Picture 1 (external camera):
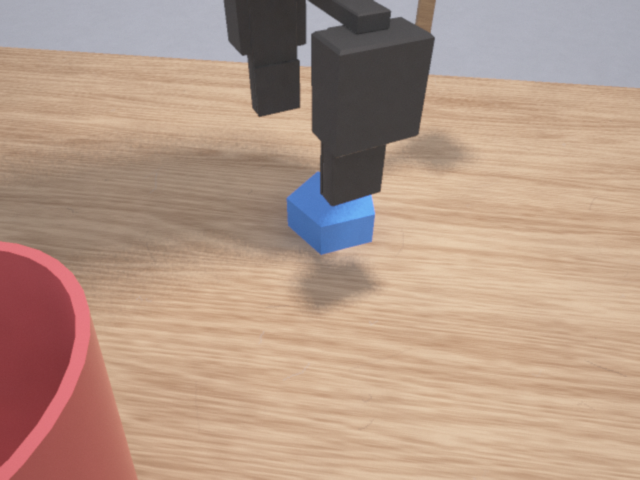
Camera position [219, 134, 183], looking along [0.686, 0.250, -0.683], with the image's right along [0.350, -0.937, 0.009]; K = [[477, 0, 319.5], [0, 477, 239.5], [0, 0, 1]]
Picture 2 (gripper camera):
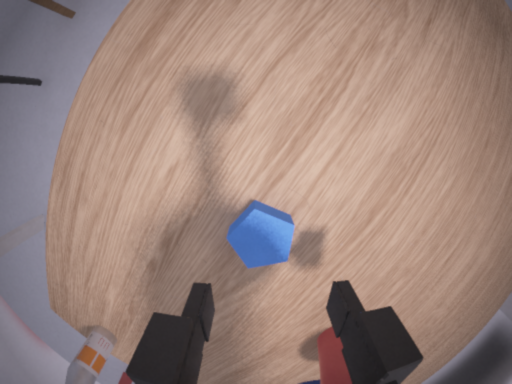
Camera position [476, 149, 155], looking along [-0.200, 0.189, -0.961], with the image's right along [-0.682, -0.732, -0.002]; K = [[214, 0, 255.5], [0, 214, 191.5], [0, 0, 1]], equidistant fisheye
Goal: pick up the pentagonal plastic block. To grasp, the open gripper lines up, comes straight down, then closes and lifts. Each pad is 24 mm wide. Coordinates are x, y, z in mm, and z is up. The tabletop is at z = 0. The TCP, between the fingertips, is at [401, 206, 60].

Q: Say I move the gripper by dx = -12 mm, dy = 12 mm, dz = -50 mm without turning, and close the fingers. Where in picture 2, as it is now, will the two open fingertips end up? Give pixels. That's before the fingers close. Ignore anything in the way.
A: [224, 270] and [308, 270]

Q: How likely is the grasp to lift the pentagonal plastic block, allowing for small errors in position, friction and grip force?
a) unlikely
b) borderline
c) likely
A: a

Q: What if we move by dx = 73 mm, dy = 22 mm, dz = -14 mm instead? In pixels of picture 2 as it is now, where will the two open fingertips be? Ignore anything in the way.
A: [117, 225] and [220, 231]

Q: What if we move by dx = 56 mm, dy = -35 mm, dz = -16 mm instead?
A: [186, 186] and [314, 187]

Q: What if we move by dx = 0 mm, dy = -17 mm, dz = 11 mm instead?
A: [231, 296] and [358, 290]

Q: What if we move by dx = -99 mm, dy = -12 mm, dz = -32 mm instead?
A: [311, 320] and [378, 309]

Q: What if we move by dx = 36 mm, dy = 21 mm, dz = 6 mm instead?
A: [145, 282] and [265, 291]

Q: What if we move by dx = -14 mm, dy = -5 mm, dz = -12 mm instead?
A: [237, 292] and [340, 288]

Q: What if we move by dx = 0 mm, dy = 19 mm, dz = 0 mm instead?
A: [194, 309] and [304, 311]

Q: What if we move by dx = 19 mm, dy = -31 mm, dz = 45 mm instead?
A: [208, 315] and [394, 300]
